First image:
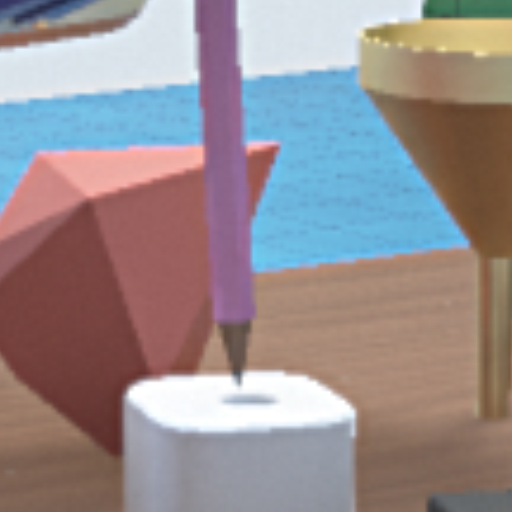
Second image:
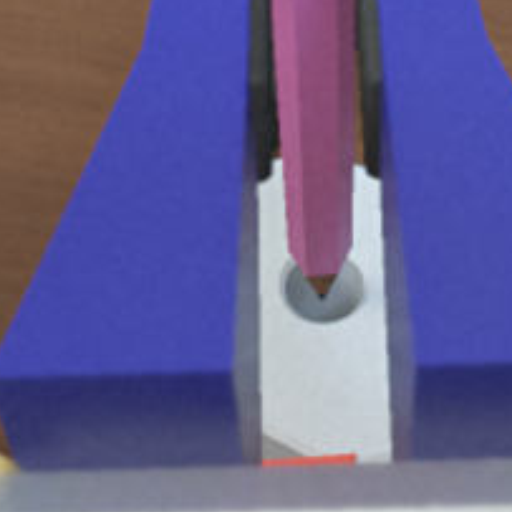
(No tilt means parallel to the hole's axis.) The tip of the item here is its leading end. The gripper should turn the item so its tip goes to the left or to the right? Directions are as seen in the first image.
So the tip goes to the left.
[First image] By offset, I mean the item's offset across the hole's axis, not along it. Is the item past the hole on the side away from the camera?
Yes
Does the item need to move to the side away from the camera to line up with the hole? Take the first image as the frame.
No
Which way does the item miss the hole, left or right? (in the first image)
left
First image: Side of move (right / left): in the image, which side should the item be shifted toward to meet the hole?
Right
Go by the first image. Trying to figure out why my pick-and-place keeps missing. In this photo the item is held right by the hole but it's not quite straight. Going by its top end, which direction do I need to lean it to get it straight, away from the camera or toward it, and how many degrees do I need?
Toward the camera, 2°
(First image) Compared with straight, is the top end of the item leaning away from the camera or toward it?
Away
